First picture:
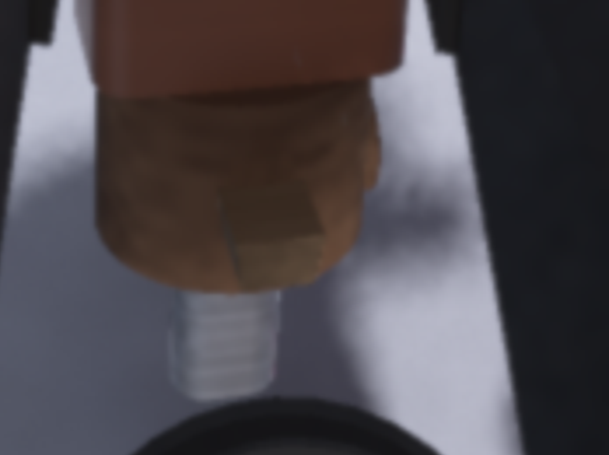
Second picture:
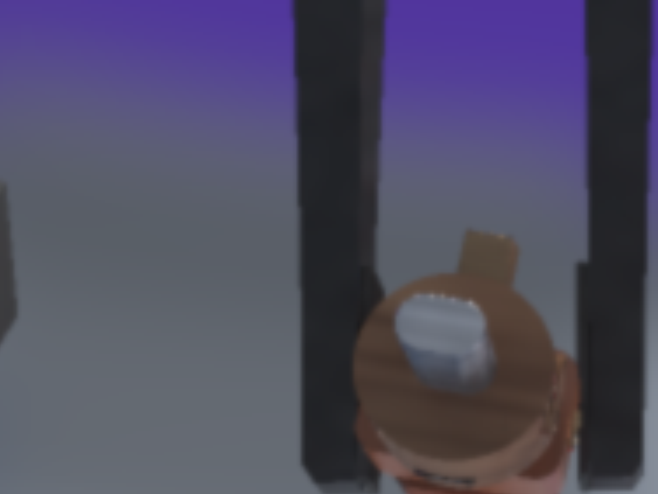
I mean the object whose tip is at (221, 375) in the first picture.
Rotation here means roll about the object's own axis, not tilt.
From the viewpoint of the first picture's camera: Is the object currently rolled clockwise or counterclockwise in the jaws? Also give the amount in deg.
Counterclockwise, 11°
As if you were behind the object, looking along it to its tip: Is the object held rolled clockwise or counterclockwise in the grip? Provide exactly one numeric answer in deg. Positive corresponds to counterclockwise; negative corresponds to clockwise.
11
